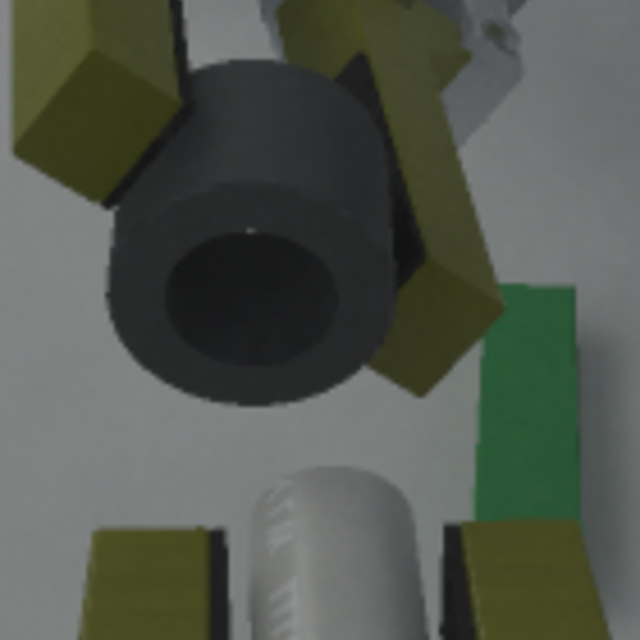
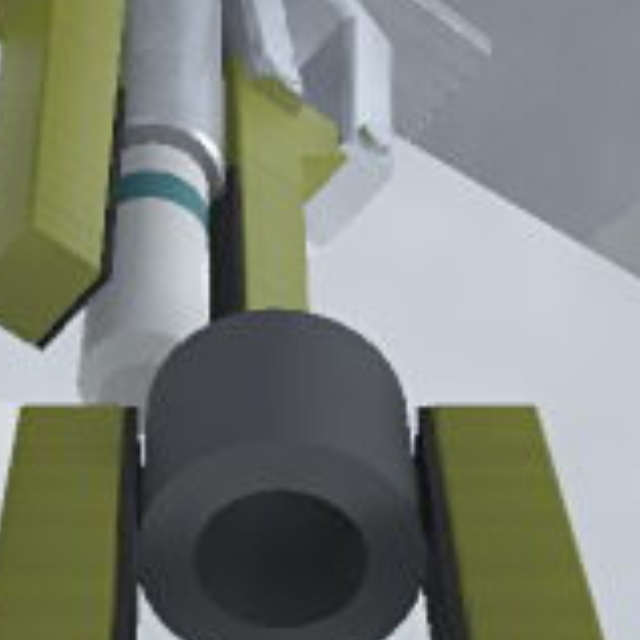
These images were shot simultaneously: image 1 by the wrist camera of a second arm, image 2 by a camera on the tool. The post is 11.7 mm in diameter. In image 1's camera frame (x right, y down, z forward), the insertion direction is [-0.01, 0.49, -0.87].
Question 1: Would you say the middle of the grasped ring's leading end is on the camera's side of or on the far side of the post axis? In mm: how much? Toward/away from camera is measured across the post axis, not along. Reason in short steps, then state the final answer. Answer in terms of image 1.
Image 1: leading end at [250, 300], post at [330, 506]
Image 2: leading end at [275, 416], post at [142, 398]
Let g be the gap along the axis, d the offset away from image 1's camera, and s the offset to the right in image 1
s ≈ -5.0 mm
In image 1 it looks 14.6 mm out along the axis: 0.71 g - 0.7 d - 0.02 s = 14.6
In image 2 it looks 0.9 mm out along the axis: 0.64 g + 0.62 d - 0.46 s = 0.9
Solving: g = 9.0 mm, d = -11.6 mm
=> 11.6 mm to the camera's side

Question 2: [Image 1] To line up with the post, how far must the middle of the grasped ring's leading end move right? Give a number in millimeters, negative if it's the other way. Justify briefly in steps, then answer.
Leading end at [250, 300], post at [330, 506]
Gap along the axis ≈ 9.0 mm
Pushed straight on, it lands at [253, 385]
Its miss has a component of 70.8 px left
Scale that way ≈ 14.3 px/mm
Offset = 70.8 / 14.3 = 5.0 mm
=> 5.0

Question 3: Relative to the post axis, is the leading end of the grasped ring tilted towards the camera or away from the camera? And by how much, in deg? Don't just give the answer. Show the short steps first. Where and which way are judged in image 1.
Leading end at [250, 300]
10 mm back along its center line: [253, 215]
If it were straight, that would be at [248, 216]
The difference has a component of 1.1 px towards the camera
At about 10.43 px/mm, that's 1.1 / 10.43 = 0.1 mm
Its rear end leans asin(0.1 / 10) = 1° that way, so its leading end points away from the camera
=> 1° away
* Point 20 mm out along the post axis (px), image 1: [316, 322]
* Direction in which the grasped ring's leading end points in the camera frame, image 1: [-0.04, 0.50, -0.87]
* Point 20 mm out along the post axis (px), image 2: [134, 573]
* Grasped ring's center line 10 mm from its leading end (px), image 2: [278, 502]
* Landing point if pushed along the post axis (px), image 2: [271, 345]

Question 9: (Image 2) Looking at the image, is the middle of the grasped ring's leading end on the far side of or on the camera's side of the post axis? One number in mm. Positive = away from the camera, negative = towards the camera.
-5.7

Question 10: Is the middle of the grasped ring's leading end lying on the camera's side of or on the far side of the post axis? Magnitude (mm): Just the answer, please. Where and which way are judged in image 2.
5.7 mm to the camera's side
